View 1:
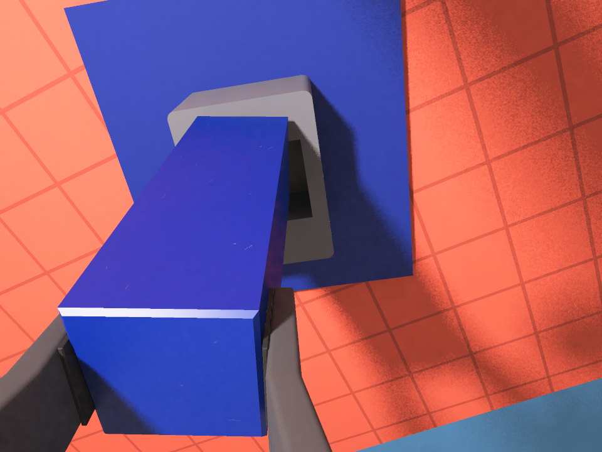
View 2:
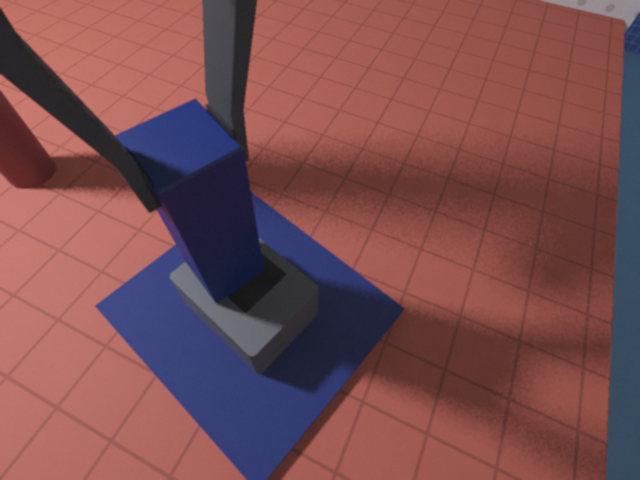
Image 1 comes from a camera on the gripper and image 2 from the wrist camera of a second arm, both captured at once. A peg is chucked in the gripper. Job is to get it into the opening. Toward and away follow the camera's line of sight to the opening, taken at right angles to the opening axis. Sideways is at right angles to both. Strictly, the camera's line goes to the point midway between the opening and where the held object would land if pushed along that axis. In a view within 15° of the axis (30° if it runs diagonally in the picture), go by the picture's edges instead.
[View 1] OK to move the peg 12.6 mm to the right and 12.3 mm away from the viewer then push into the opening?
Not yet. Tilt the peg's back end 4 deg toward the viewer, pivoting on its leading end. Roll it 9 deg anticlockwise, as seen from its back end. Then make that move, and slide it straight in.
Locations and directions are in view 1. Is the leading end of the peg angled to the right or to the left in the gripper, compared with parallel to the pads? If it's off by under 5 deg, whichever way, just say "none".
none
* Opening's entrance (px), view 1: (265, 185)
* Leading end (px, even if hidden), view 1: (245, 158)
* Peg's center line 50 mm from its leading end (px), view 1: (229, 207)
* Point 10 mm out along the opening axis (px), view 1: (264, 193)
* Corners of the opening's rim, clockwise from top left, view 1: (214, 152), (300, 139), (312, 217), (234, 228)
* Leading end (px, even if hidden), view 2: (225, 267)
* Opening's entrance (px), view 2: (247, 276)
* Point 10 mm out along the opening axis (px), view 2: (245, 269)
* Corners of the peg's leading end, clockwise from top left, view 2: (188, 263), (233, 235), (262, 271), (216, 302)
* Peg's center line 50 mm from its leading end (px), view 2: (212, 233)
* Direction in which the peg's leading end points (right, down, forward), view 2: [-0.05, 0.50, 0.86]
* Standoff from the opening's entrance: 1.8 mm
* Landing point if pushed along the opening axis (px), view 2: (225, 268)
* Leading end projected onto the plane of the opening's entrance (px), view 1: (246, 156)
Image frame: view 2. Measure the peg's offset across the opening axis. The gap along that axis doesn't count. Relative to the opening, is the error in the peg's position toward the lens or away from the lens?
Away from the lens
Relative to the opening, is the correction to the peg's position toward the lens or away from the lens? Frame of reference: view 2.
Toward the lens
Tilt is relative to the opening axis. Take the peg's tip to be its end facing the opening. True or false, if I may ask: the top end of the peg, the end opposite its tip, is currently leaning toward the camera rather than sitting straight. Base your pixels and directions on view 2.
True
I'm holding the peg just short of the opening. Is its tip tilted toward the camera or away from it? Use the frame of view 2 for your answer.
Away from the camera.
